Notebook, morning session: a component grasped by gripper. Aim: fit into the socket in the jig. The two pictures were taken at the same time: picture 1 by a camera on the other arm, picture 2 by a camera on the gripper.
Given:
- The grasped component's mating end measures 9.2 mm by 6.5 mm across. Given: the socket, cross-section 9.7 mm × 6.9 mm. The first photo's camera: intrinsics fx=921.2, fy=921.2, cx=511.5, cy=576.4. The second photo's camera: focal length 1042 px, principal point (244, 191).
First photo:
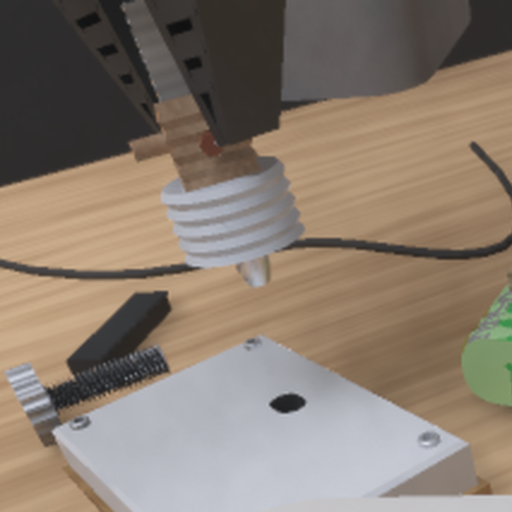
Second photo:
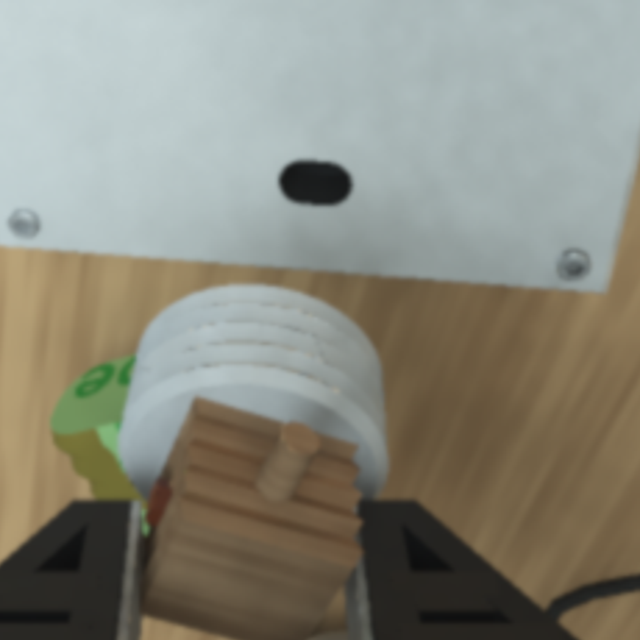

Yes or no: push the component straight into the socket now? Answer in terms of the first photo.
No. Tilt the component's rear end 3.4 degrees toward the viewer, pivoting on its tip. Roll it 19.2 degrees anticlockwise, as seen from its rear end. Move the component 2 mm to the left and 3 mm away from the viewer. Then slide it straight in.
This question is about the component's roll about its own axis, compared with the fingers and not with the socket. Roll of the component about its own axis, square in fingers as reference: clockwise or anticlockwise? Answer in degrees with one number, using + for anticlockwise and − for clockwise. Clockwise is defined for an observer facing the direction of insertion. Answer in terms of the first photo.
-19.2
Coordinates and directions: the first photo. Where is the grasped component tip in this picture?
(259, 282)
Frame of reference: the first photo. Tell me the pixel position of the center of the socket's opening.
(287, 403)
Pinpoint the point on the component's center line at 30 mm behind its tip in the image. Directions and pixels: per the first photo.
(199, 117)
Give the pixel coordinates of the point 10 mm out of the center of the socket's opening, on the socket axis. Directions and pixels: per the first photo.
(273, 361)
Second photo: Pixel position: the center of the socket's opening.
(315, 183)
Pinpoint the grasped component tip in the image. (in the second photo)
(263, 327)
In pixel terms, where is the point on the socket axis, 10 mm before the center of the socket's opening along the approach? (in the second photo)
(309, 227)
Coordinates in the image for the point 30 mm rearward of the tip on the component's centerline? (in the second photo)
(244, 560)
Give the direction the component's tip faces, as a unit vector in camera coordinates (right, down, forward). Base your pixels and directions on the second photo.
[0.07, -0.54, 0.84]
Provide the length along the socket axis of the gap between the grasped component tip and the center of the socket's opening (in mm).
28 mm
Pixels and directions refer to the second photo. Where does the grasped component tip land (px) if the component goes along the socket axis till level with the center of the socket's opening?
(287, 189)
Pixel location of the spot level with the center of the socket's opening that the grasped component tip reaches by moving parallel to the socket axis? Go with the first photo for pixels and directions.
(301, 405)
